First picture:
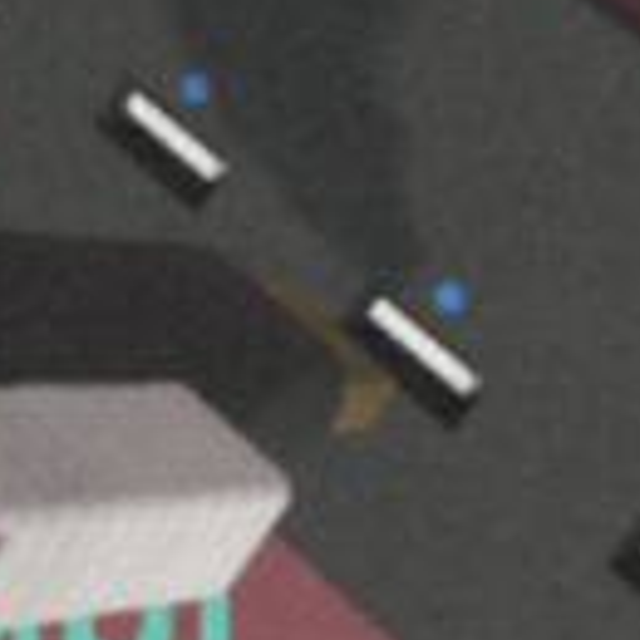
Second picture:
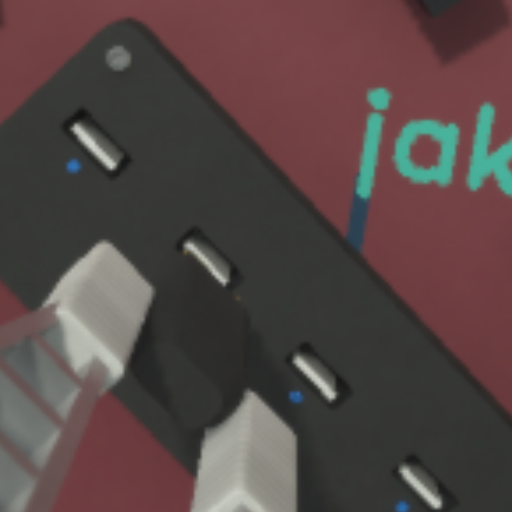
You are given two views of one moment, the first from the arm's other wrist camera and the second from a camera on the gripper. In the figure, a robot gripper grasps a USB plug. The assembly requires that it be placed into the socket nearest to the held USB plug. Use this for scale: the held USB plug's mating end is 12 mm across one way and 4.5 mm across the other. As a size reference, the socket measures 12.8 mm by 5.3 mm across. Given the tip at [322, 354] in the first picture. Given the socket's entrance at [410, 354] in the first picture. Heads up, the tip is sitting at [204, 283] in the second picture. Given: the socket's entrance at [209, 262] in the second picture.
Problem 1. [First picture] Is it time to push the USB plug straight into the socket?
Yes. It's lined up and straight, so guide it straight in.
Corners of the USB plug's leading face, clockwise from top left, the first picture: [280, 278], [401, 381], [365, 431], [246, 328]
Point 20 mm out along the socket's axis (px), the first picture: [283, 354]
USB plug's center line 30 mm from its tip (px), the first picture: [95, 354]
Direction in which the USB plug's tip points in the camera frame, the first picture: [0.58, 0.00, 0.82]
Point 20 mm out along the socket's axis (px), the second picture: [201, 292]
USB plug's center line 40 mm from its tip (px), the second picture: [184, 362]
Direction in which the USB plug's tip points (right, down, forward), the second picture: [0.00, -0.17, 0.99]
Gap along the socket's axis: 1.42 cm
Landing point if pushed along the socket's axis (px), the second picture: [209, 262]
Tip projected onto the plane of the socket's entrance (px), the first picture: [410, 354]
